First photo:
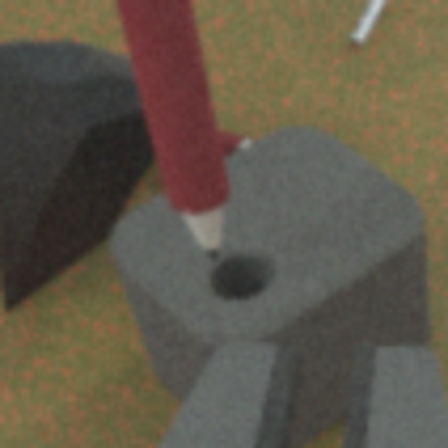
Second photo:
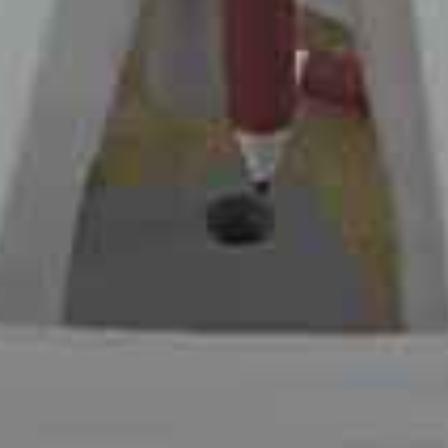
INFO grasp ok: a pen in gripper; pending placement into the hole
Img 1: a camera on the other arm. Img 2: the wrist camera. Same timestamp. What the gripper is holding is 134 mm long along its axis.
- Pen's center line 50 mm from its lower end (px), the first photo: [163, 39]
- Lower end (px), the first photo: [215, 259]
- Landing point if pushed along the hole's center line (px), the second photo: [262, 217]
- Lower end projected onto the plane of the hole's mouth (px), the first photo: [220, 279]
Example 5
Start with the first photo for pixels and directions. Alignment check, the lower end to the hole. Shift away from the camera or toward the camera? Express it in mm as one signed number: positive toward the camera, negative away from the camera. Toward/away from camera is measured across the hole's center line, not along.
-0.2
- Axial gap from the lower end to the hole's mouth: 5.5 mm
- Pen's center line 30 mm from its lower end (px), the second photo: [259, 48]
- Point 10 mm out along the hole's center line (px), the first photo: [230, 237]
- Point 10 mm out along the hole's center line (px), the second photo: [239, 173]
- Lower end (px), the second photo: [262, 194]
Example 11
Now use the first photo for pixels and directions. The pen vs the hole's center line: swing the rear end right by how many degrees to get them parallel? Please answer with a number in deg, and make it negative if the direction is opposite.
-1
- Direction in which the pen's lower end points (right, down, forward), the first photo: [-0.02, 0.63, 0.77]
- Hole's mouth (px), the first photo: [239, 274]
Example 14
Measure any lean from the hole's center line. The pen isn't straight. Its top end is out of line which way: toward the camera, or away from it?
toward
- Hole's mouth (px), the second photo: [240, 216]
